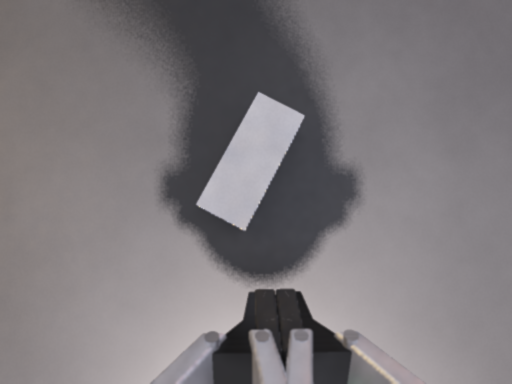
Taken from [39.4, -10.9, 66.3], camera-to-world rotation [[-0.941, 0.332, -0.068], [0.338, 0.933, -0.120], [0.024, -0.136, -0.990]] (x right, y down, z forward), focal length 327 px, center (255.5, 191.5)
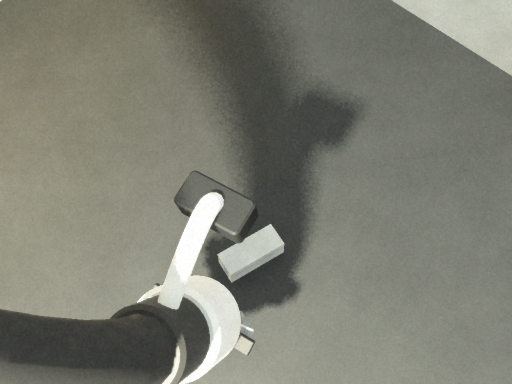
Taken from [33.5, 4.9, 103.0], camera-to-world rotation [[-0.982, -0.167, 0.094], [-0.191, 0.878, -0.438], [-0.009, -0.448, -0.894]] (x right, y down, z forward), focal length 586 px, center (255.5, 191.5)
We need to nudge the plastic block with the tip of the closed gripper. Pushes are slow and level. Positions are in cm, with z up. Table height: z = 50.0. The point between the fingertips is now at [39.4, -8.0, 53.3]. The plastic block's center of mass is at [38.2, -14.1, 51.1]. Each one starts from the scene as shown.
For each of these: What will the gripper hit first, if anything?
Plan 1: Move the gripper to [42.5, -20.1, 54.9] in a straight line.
Nothing
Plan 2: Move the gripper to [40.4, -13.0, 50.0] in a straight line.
The plastic block
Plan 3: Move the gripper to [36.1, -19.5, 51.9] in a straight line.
The plastic block
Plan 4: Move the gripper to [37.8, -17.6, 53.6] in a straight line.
Nothing
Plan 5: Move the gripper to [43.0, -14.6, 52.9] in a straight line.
Nothing
